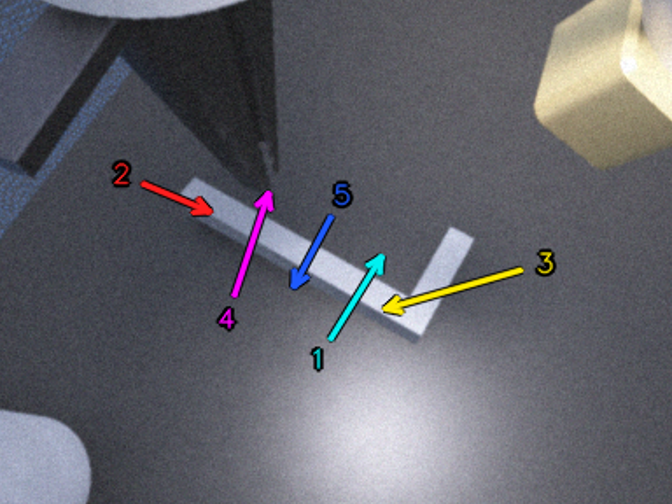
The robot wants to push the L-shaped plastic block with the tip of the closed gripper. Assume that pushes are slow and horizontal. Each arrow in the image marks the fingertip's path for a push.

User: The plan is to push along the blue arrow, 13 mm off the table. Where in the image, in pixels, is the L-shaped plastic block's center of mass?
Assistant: (335, 263)

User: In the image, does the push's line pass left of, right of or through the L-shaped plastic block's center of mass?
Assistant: Left of it

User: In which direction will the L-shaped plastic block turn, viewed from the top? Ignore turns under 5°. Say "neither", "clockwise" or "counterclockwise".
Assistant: counterclockwise
